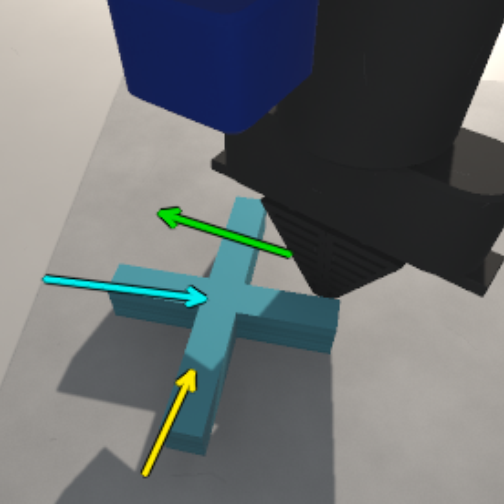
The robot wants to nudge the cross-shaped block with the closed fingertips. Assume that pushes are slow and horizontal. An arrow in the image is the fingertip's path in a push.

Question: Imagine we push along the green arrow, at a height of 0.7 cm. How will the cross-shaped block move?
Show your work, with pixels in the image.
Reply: The push goes from (289, 254) to (161, 213).
In the image, it goes mostly left.
The center of mass is at (223, 308).
The push's line passes above the center of mass.
Pushing left, above the center of mass, turns it counterclockwise.
Answer: It slides, and turns counterclockwise by about 40° (seen from above).
